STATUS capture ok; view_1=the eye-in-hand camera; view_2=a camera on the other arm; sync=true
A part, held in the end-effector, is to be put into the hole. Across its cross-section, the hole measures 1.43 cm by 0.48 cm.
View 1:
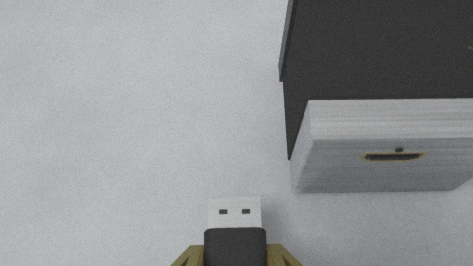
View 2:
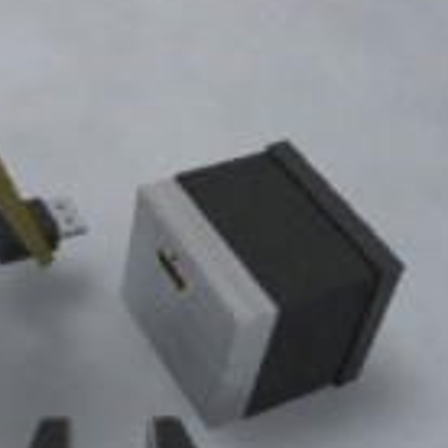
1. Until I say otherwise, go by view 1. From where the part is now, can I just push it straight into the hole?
Not yet. Move the part 42.1 mm right and 6.3 mm towards the camera. Then slide it straight in.
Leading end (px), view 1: [234, 198]
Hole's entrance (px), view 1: [392, 156]
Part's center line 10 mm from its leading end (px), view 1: [235, 234]
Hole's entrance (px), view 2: [171, 271]
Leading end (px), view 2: [77, 216]
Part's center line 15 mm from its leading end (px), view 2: [29, 228]
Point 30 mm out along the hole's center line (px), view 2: [64, 302]
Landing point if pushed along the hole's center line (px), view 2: [97, 210]
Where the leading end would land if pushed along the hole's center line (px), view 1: [234, 175]
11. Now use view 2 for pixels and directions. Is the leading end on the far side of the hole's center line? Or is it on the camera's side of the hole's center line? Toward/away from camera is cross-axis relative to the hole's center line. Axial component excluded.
Far side
